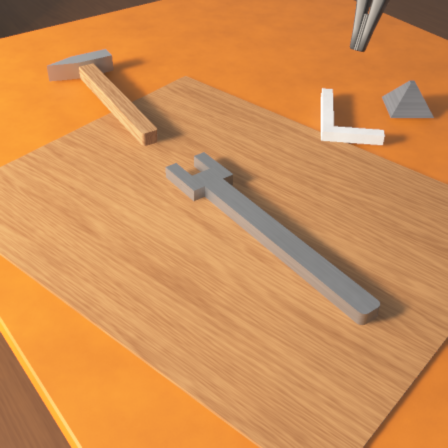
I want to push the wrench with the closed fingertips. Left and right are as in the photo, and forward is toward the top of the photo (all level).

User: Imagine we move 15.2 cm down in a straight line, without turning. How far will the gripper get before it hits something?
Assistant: All the way
